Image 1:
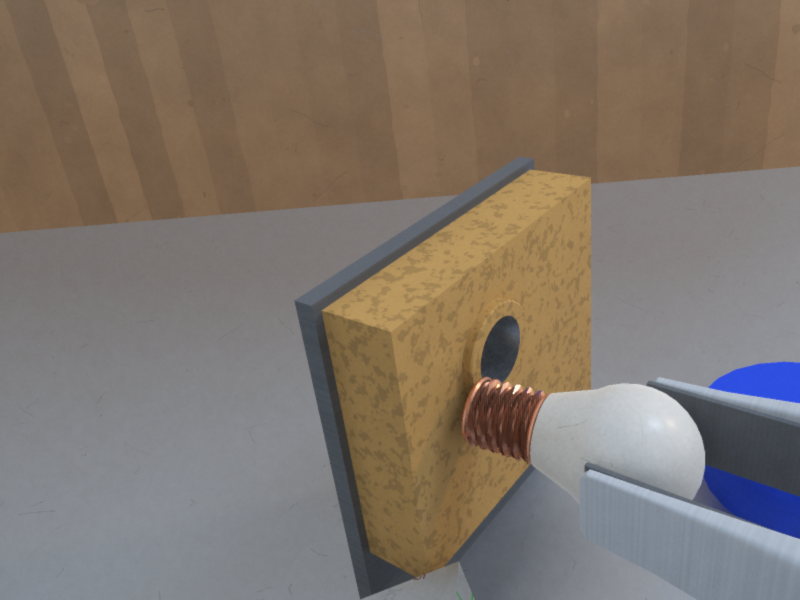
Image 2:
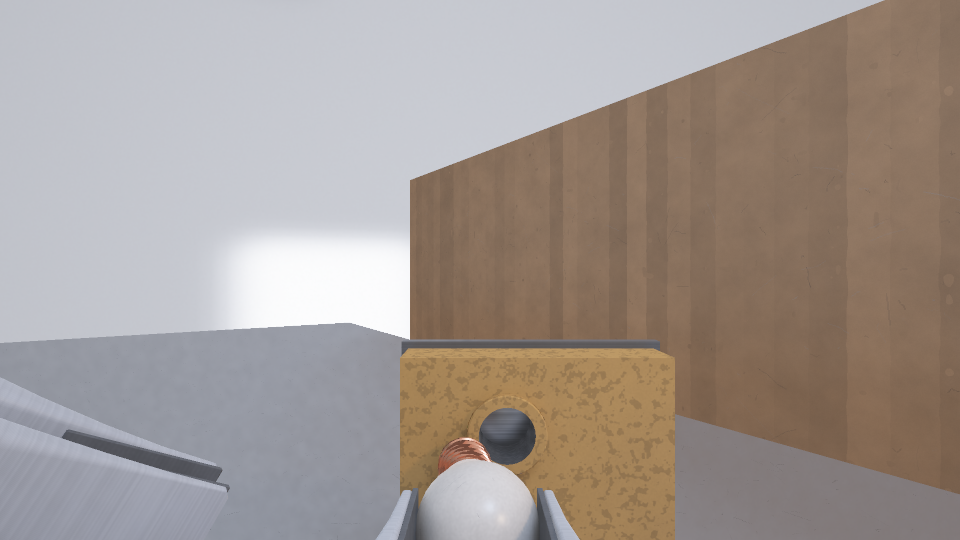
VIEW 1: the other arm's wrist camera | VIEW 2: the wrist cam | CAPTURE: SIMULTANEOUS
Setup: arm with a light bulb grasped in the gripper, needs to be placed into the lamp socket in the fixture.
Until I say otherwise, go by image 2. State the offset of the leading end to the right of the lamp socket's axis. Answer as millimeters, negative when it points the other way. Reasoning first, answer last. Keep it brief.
Leading end at (463, 462), lamp socket at (507, 436)
Gap along the axis ≈ 1.1 mm
Pushed straight in, it lands at (464, 460)
Its miss has a component of 44.3 px to the left
Scale that way ≈ 3.12 px/mm
Offset = 44.3 / 3.12 = 14.2 mm
So: -14.2

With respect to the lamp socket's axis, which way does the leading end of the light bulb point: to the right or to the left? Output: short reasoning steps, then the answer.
Leading end at (463, 462)
30 mm back along its center line: (474, 513)
If it were straight, that would be at (460, 509)
The difference has a component of 14.1 px to the right
At about 3.92 px/mm, that's 14.1 / 3.92 = 3.6 mm
Its tail end leans asin(3.6 / 30) = 7° that way, so its leading end points to the left
So: left

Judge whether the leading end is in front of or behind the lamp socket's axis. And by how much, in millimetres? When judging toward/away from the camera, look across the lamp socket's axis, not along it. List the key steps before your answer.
Image 2: leading end at (463, 462), lamp socket at (507, 436)
Image 1: leading end at (476, 409), lamp socket at (501, 352)
Let g be the gap along the axis, d the offset away from image 2's camera, and s the offset to the right in image 2
s ≈ -14.2 mm
In image 2 it looks 5.3 mm out along the axis: 0.33 g + 0.94 d + 0.12 s = 5.3
In image 1 it looks -1.7 mm out along the axis: 0.89 g + 0.3 d + 0.35 s = -1.7
Solving: g = 1.3 mm, d = 7.0 mm
So: 7.0 mm behind

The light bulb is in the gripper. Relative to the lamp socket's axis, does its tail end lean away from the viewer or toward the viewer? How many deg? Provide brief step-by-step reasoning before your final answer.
If it were straight, the light bulb would be seen about 22° from end-on
It's seen about 25° from end-on
Its tail end leans 25 - 22 = 3° away from the viewer, so its leading end points toward the viewer
So: 3 deg away
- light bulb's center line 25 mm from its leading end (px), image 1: (579, 440)
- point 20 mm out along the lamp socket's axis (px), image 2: (511, 461)
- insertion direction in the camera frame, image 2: [0.00, 0.00, 1.00]
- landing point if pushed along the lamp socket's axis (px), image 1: (472, 408)

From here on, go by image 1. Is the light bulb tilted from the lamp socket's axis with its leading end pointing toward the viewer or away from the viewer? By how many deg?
7 deg toward

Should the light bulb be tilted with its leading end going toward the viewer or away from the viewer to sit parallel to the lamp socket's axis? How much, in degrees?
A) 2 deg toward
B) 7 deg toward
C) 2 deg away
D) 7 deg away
D

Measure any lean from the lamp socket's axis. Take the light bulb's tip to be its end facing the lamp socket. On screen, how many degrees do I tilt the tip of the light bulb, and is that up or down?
3°, up

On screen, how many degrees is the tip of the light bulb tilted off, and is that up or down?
3°, down
